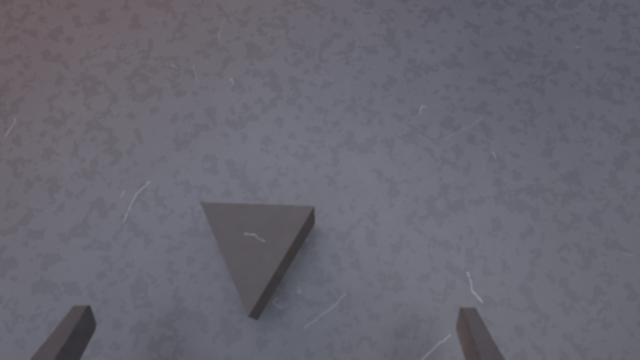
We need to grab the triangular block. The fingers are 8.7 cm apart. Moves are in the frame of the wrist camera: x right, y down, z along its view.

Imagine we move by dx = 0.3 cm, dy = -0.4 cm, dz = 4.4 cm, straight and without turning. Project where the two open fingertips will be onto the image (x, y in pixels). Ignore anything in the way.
(166, 263) and (426, 264)

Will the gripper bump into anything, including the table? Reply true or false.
true

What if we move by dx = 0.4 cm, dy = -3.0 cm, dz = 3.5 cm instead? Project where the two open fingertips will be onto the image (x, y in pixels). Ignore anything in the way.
(160, 187) and (437, 189)

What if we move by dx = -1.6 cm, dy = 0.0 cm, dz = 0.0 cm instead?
(25, 314) and (390, 316)

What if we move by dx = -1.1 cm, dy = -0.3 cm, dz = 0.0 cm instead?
(48, 303) and (412, 305)
